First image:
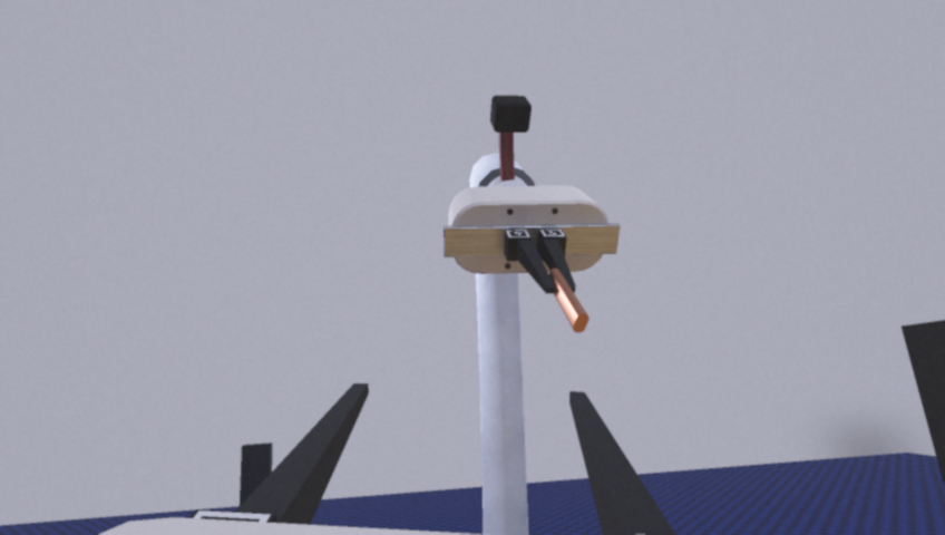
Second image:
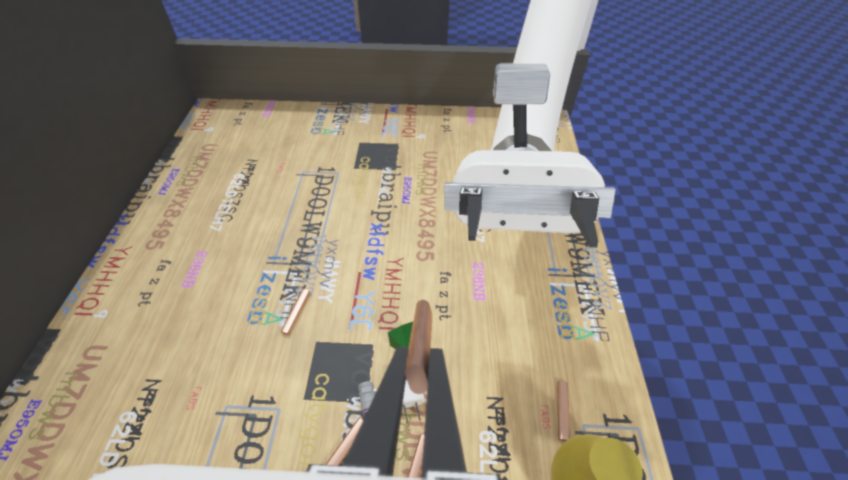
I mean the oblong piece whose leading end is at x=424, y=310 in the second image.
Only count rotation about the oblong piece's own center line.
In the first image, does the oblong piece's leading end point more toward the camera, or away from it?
toward
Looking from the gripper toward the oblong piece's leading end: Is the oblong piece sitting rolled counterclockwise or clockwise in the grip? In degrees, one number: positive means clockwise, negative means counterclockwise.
-16
